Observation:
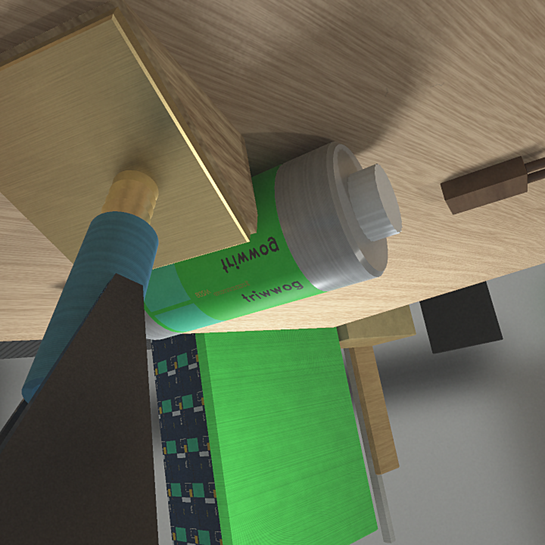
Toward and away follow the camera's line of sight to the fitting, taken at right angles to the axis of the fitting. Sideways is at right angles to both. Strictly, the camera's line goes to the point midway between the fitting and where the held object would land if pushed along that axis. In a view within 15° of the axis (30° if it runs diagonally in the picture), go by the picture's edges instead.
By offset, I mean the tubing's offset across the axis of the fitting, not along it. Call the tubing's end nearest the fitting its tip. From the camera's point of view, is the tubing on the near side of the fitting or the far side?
The near side.
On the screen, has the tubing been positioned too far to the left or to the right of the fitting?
It has been positioned too far to the right.
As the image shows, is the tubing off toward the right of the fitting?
Yes
